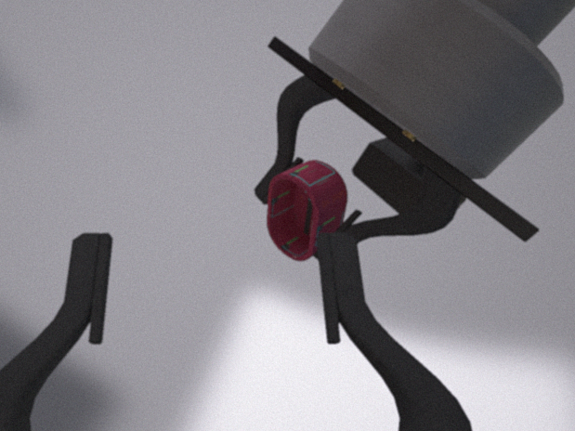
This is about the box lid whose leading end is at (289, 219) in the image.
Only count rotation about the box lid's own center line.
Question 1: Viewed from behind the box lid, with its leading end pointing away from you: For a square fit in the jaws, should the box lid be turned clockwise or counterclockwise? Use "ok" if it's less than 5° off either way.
Counterclockwise
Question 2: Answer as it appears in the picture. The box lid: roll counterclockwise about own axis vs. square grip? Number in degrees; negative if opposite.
17
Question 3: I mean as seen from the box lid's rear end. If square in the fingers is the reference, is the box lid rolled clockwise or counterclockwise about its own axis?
Clockwise
